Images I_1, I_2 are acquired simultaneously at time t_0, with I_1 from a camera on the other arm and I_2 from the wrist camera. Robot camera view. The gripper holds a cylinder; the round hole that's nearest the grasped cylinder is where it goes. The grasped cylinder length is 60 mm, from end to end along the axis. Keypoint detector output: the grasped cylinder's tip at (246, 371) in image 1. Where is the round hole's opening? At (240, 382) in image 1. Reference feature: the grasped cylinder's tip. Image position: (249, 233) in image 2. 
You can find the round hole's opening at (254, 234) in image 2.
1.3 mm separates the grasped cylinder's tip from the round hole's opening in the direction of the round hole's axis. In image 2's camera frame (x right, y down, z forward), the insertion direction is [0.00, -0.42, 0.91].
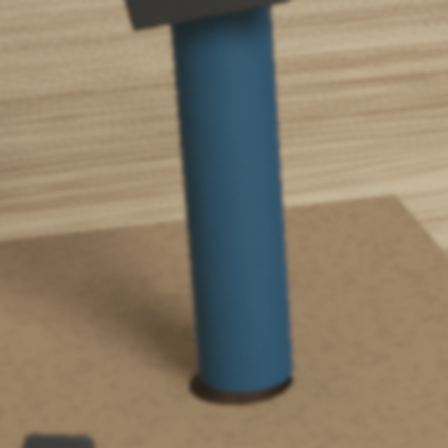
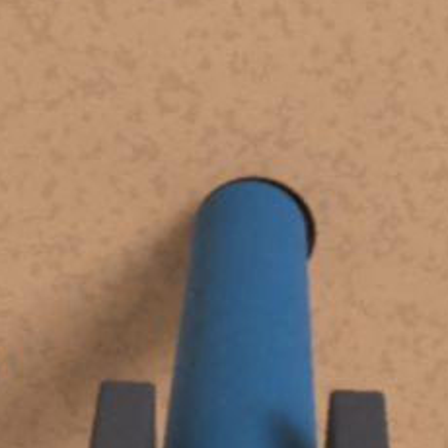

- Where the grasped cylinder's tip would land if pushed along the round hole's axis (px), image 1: (246, 380)
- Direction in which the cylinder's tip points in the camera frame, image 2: [0.00, -0.42, 0.91]
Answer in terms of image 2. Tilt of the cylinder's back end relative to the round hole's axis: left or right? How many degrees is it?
0°
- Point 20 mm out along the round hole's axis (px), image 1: (229, 231)
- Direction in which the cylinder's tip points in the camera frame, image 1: [0.02, 0.92, 0.38]
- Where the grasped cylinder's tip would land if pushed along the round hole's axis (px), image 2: (249, 228)
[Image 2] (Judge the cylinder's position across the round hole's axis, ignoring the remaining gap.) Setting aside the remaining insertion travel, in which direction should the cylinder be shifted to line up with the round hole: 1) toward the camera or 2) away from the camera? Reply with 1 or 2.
2
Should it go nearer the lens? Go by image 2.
No
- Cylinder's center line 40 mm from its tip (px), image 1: (223, 55)
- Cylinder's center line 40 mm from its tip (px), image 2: (240, 446)
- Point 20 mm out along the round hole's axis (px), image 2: (251, 323)
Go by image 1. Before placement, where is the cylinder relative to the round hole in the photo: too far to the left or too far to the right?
It's too far to the right.
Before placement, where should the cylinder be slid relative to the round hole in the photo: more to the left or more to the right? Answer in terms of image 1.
It should be slid more to the left.
